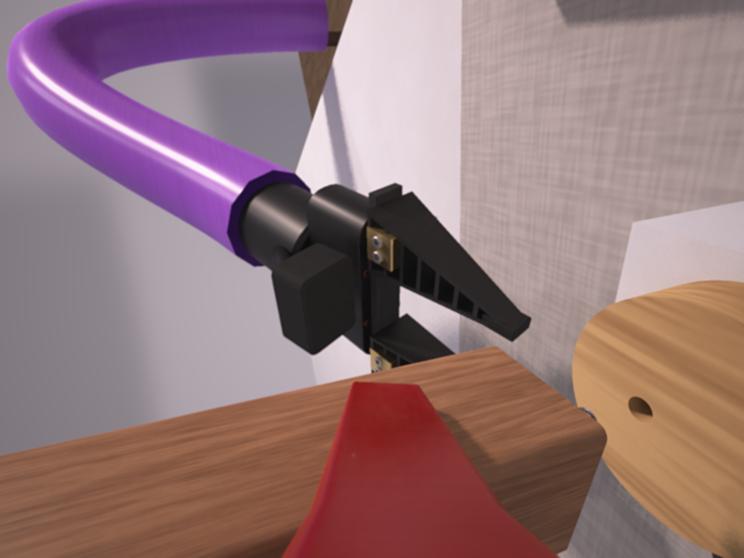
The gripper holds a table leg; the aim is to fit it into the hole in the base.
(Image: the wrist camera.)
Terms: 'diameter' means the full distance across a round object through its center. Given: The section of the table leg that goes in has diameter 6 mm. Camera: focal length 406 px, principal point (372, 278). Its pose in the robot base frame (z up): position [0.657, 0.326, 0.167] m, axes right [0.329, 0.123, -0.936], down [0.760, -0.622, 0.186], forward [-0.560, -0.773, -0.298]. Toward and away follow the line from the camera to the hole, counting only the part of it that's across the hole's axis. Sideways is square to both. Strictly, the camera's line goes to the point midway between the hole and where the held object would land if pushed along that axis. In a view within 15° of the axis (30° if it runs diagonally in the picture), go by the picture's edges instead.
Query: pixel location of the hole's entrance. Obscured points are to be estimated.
(640, 409)

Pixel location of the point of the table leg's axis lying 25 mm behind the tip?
(496, 449)

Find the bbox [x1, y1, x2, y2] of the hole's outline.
[628, 396, 652, 422]

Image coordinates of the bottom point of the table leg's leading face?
(593, 434)

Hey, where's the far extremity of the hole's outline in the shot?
(631, 412)

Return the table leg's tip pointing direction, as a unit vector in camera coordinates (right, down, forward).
[0.91, -0.08, 0.41]

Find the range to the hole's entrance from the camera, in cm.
12.8 cm

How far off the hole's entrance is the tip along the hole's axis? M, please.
0.0241 m

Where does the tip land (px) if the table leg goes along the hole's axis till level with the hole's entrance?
(665, 391)

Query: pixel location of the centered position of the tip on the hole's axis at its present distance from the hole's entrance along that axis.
(565, 438)

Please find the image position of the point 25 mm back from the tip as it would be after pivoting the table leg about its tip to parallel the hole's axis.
(489, 456)

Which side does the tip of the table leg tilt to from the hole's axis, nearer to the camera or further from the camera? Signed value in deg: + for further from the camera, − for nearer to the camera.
+9.0

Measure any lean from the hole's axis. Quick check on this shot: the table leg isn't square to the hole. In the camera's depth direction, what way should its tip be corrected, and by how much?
Toward the camera, 9.0°

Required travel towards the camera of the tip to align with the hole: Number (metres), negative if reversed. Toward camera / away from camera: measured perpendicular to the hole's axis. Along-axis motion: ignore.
-0.0100

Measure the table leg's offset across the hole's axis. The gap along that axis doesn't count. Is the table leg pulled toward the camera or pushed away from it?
pulled

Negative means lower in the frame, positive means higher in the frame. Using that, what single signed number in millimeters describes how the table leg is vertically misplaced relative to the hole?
+1.8 mm

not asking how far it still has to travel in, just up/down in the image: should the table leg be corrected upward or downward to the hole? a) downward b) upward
a

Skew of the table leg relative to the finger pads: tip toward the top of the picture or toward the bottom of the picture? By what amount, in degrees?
0.0 deg

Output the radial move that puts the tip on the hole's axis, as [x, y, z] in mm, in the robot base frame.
[0.6, -10.2, 0.0]

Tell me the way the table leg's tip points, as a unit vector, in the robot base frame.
[0.01, -0.16, -0.99]

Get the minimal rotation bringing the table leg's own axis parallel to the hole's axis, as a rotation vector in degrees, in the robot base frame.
[9, 1, 0]

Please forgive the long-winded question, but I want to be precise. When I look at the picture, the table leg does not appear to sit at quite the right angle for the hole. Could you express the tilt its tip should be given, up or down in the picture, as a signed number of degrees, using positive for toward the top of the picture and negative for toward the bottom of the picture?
+1.8°

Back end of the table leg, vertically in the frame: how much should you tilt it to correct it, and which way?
1.8°, down
